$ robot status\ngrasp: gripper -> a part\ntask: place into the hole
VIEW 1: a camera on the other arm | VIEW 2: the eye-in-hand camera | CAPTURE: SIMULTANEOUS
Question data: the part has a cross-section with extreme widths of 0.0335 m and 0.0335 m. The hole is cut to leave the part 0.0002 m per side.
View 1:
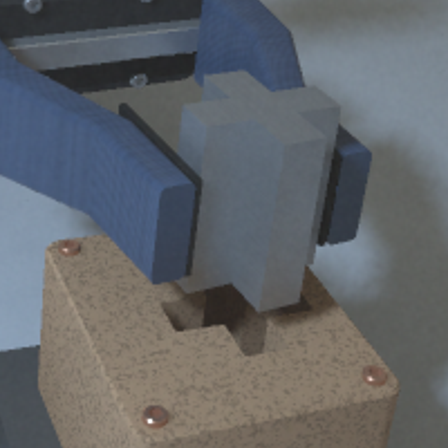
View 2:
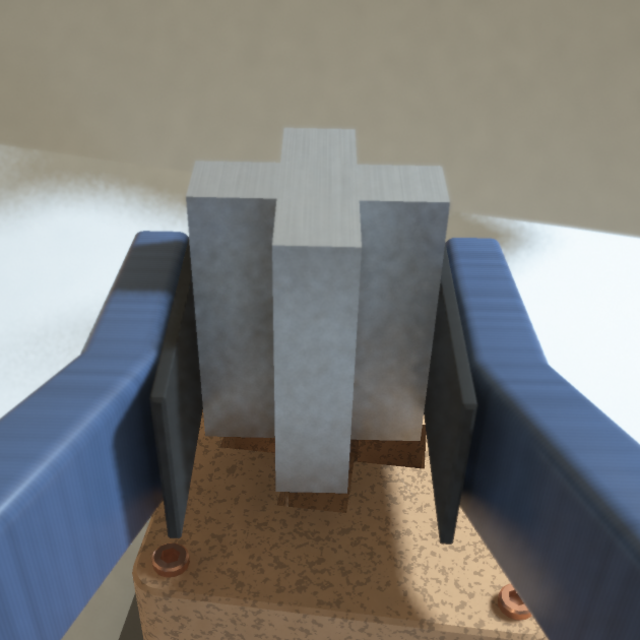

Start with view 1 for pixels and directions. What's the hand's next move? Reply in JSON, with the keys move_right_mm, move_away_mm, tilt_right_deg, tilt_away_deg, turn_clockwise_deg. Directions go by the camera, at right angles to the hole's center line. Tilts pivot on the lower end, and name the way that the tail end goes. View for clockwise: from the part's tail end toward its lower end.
{"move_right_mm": 0.7, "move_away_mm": -4.6, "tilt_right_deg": 0, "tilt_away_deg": 0, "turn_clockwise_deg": 7}
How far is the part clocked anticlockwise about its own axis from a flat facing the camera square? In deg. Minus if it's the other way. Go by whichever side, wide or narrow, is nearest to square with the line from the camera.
35
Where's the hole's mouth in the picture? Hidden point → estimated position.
(237, 306)
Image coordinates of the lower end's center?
(240, 266)
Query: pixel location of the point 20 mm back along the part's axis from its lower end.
(251, 190)
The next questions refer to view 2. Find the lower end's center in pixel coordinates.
(313, 416)
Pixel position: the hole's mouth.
(325, 435)
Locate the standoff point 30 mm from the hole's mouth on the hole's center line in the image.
(330, 286)
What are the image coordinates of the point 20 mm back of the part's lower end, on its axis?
(315, 313)
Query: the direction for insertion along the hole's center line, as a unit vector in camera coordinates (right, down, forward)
[-0.02, 0.77, 0.63]
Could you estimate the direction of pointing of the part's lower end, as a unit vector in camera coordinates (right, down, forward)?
[-0.02, 0.77, 0.63]
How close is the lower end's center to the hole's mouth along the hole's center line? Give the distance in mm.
8 mm
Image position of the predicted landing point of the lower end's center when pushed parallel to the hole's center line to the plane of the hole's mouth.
(312, 452)
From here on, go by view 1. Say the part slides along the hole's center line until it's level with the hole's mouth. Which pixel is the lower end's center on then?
(235, 294)
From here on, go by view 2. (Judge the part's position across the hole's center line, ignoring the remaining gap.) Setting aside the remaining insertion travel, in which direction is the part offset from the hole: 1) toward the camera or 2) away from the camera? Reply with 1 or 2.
1
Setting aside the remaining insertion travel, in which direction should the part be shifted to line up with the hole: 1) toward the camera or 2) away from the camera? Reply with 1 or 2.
2
